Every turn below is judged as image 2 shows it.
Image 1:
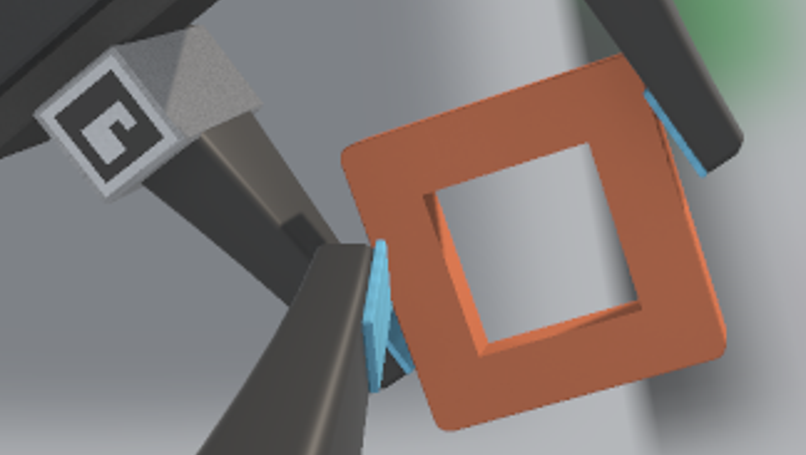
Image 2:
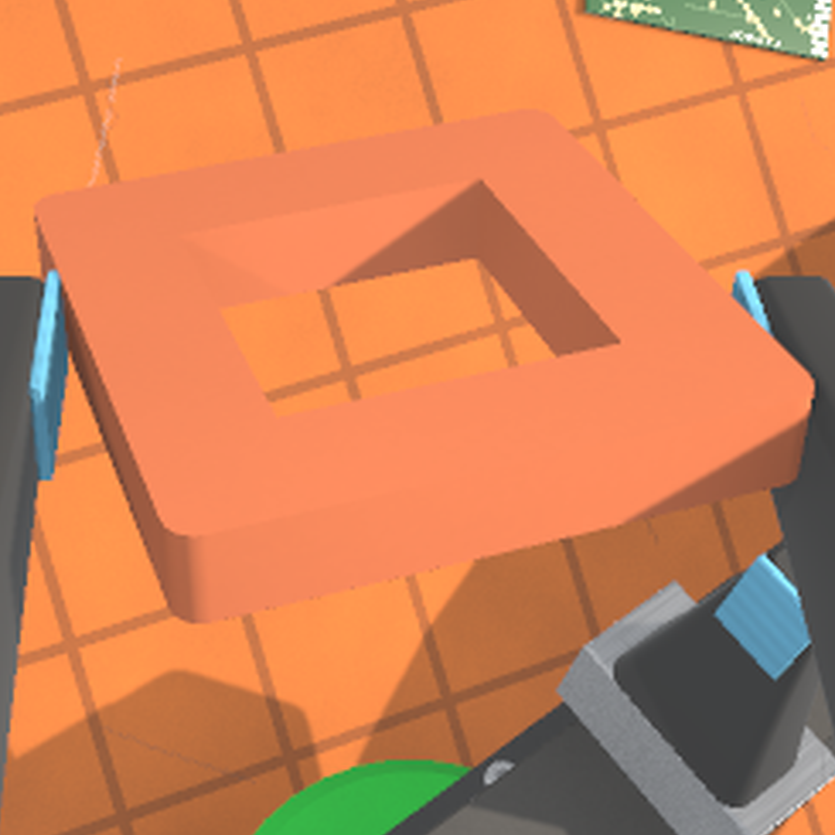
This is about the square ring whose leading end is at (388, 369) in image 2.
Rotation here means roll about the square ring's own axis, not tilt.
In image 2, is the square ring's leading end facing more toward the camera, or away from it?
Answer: Away

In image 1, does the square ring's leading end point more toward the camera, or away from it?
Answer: Toward

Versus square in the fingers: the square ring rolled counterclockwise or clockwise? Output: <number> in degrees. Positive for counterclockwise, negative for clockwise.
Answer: 17

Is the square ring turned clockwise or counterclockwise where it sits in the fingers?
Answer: Counterclockwise
